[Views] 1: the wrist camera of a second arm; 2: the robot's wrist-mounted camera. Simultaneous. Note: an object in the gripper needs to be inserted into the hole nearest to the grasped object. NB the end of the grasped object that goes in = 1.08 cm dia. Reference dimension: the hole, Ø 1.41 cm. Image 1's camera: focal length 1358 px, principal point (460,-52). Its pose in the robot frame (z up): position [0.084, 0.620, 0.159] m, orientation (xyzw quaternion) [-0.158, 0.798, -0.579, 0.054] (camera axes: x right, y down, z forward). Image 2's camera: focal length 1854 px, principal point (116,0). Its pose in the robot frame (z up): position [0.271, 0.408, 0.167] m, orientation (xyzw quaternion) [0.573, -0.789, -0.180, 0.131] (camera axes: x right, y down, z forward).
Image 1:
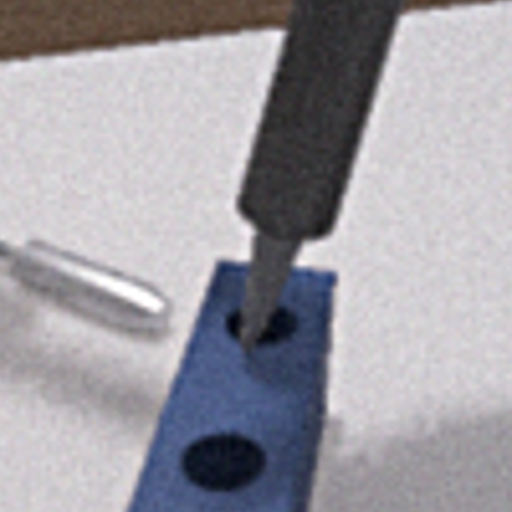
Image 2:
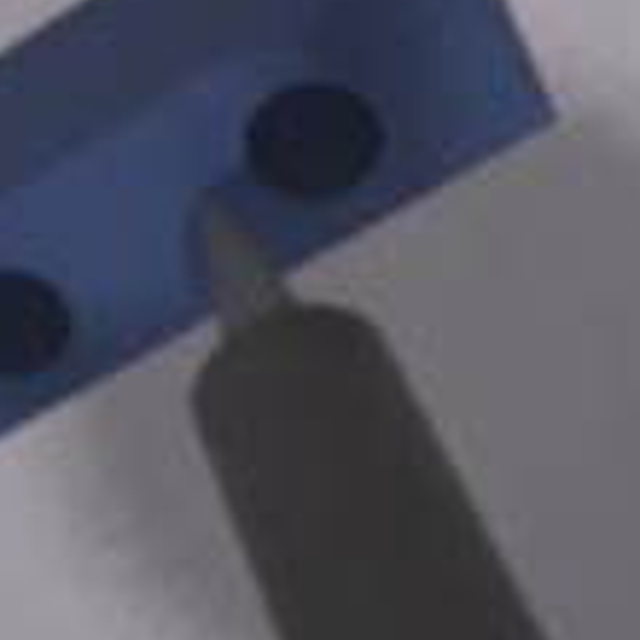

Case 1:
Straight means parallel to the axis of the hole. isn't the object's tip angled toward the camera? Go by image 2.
yes
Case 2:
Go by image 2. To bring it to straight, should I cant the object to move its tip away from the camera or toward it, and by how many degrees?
Tip away from the camera, 7°
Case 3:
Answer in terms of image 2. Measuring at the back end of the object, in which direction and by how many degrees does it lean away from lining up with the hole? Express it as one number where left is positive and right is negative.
-12°
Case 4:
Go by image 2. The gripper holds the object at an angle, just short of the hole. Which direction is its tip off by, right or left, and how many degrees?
Left, 12 degrees
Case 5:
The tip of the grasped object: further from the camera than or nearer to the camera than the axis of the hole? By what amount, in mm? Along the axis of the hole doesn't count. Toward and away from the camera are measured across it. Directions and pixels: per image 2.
Further, 4.3 mm
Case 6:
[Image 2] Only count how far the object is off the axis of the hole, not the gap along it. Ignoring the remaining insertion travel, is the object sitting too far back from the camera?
Yes.
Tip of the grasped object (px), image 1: (245,349)
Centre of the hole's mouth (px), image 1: (261,323)
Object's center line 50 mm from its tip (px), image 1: (321,95)
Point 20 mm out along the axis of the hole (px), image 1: (267,231)
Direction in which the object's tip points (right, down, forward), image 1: [-0.29, 0.94, 0.18]
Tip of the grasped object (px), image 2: (209,207)
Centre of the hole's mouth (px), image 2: (313,143)
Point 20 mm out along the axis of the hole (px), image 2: (334,254)
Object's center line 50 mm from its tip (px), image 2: (383,586)
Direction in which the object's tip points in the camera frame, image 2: [-0.23, -0.49, 0.84]
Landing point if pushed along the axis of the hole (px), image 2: (208,194)
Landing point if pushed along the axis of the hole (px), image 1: (244,361)
